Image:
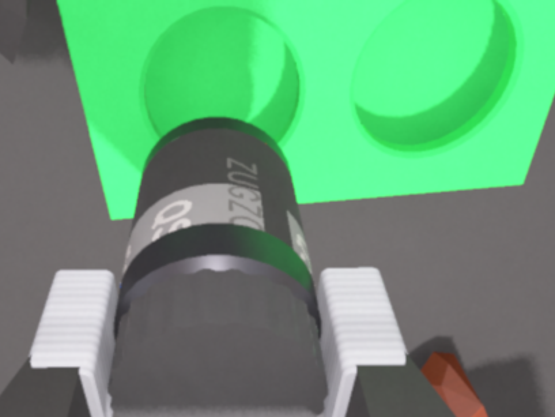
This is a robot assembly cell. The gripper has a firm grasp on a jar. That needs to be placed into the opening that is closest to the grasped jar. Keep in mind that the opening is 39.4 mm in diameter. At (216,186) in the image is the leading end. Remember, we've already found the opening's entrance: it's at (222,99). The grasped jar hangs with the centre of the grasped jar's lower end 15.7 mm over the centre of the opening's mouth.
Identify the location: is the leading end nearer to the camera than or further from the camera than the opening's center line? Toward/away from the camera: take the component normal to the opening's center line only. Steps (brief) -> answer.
Leading end at (216,186), opening at (222,99)
Gap along the axis ≈ 15.7 mm
Pushed straight in, it lands at (214,156)
Its miss has a component of 56.2 px further from the camera
Scale that way ≈ 3.72 px/mm
Offset = 56.2 / 3.72 = 15.1 mm
So: further

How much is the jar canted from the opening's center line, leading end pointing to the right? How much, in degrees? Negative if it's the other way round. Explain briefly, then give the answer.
Leading end at (216,186)
50 mm back along its center line: (217,326)
If it were straight, that would be at (225,325)
The difference has a component of 7.7 px to the left
At about 5.41 px/mm, that's 7.7 / 5.41 = 1.4 mm
Its tail end leans asin(1.4 / 50) = 2° that way, so its leading end points to the right
So: 2

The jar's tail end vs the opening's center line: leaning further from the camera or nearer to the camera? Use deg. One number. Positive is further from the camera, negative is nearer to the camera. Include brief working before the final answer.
If it were straight, the jar would be seen about 30° from end-on
It's seen about 30° from end-on
Its tail end leans 30 - 30 = 0°
So: 0

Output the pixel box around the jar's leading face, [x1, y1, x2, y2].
[149, 121, 282, 241]

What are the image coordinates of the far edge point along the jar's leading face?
(221,241)

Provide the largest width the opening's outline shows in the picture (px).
160 px

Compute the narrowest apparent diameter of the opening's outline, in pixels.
155 px
